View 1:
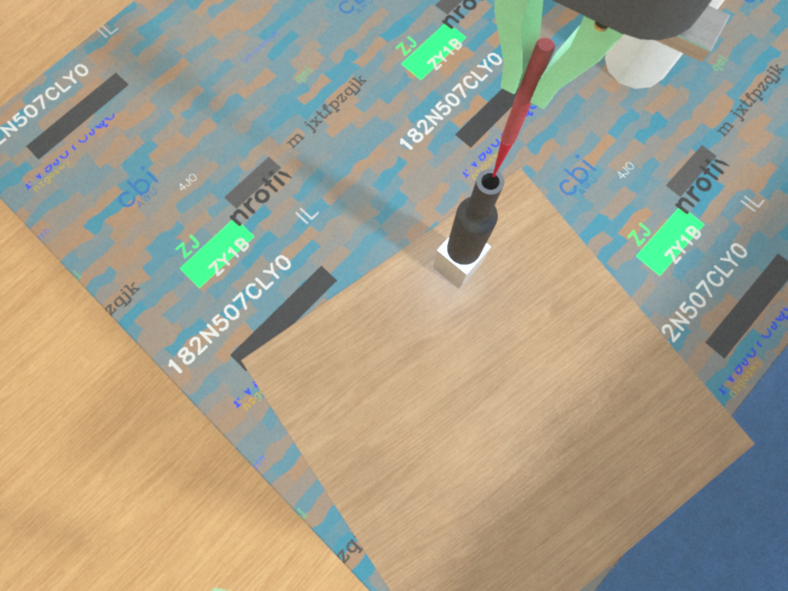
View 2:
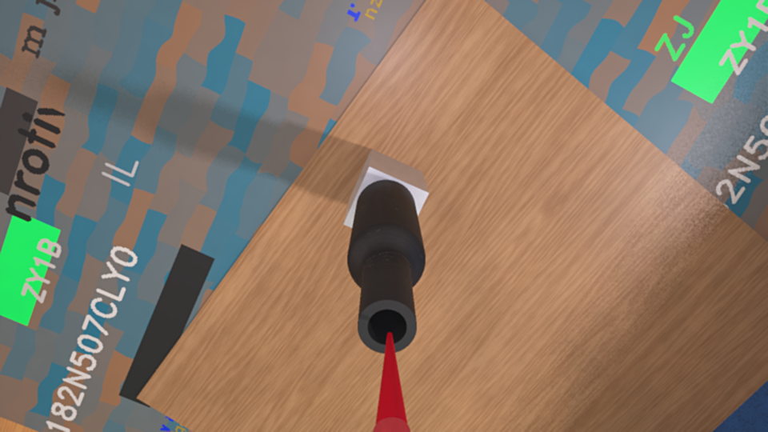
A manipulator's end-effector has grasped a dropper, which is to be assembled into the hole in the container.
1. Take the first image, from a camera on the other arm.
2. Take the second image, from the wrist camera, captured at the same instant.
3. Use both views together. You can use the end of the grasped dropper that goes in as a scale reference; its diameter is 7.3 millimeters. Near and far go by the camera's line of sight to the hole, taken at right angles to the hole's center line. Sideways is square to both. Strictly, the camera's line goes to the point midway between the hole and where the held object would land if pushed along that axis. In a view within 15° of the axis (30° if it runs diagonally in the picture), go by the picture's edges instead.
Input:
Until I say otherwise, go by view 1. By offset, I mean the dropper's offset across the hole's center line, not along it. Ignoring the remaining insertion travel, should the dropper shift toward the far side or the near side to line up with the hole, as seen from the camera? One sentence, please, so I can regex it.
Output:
It should shift toward the near side.
